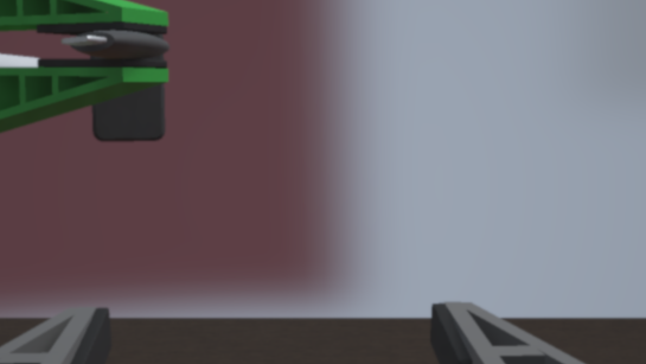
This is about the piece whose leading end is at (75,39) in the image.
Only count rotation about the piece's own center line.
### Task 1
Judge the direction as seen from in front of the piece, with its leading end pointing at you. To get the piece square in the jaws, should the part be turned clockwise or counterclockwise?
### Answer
clockwise

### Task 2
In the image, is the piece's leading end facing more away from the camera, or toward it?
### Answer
toward
